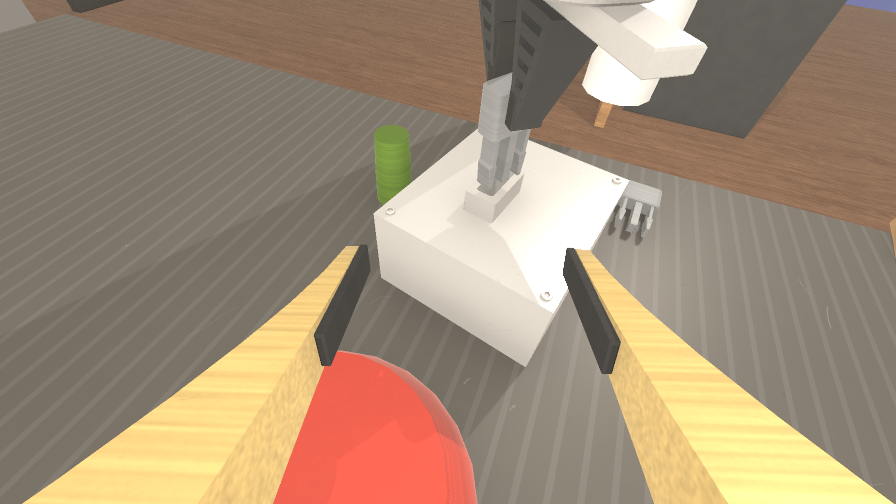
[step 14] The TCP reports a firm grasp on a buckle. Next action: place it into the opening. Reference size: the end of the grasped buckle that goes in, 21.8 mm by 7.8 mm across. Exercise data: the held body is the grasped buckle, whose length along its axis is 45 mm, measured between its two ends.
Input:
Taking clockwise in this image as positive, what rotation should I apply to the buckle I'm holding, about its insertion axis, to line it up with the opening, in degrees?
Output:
-18°
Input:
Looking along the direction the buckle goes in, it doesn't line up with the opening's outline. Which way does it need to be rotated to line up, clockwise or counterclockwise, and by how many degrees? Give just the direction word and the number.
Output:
counterclockwise 18
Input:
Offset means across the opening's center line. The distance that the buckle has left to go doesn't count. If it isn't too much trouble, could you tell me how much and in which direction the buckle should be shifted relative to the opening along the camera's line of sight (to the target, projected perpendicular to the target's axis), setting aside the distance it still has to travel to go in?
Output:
6.3 mm away from the camera
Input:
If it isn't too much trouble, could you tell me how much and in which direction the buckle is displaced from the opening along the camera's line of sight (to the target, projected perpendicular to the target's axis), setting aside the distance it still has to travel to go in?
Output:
6.3 mm toward the camera
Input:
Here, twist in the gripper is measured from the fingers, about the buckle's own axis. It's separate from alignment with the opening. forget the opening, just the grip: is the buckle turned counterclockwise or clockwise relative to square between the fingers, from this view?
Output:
counterclockwise
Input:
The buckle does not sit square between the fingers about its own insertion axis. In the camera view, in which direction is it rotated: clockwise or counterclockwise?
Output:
Counterclockwise
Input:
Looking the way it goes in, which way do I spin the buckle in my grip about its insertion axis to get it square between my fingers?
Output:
Clockwise
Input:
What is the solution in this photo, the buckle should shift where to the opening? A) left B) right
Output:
A
